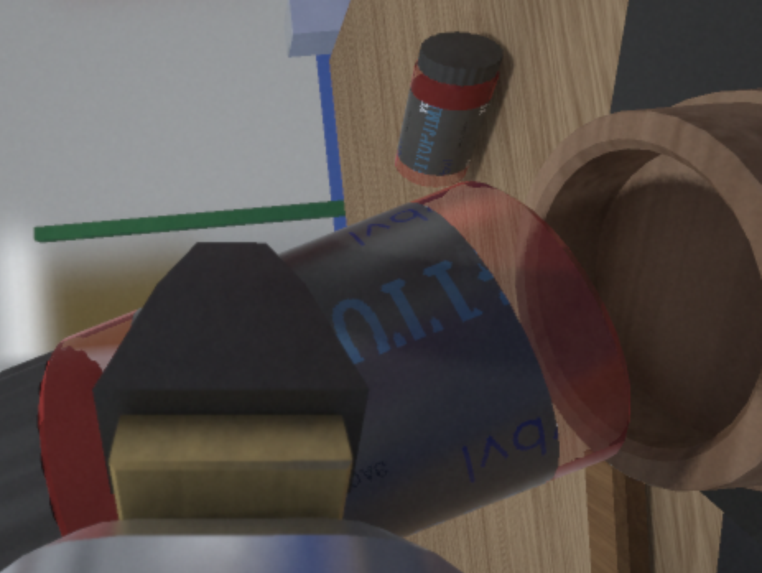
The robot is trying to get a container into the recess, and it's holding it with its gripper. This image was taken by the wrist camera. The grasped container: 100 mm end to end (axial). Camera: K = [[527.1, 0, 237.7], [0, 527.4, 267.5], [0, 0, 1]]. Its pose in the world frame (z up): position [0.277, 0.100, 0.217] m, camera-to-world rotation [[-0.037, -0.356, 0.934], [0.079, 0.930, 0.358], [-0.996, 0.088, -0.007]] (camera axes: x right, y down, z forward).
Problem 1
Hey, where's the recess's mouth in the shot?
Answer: x=610, y=297
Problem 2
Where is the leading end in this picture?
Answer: x=521, y=313
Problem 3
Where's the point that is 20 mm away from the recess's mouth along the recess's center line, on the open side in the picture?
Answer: x=511, y=306
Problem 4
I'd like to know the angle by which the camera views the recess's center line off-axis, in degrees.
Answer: 55°
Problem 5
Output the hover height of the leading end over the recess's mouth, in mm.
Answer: 19.2 mm
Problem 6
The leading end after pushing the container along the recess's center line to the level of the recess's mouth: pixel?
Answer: x=617, y=304
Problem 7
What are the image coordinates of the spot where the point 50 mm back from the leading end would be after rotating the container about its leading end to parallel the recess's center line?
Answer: x=270, y=335
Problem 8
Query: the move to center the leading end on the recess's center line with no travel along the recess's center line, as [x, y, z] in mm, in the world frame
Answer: [2.1, -0.6, 0.0]
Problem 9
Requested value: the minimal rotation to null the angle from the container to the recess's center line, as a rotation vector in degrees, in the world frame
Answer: [16, 5, 0]
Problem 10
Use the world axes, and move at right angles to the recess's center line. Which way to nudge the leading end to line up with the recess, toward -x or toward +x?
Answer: +x
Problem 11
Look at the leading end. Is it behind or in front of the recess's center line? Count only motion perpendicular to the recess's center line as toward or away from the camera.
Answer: in front
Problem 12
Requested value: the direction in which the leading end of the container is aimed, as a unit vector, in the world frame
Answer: [0.08, -0.27, -0.96]
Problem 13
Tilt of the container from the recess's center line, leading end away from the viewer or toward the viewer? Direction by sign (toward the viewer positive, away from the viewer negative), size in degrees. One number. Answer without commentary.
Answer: 3
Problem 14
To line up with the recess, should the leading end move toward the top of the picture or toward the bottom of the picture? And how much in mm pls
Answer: up, 1.5 mm
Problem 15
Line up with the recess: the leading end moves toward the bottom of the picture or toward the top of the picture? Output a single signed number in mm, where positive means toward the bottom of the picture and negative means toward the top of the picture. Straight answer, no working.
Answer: -1.5
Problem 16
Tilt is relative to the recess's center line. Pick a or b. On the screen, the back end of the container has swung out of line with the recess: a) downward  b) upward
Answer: a
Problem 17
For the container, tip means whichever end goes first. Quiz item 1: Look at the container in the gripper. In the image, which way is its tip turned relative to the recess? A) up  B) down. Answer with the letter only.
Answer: A
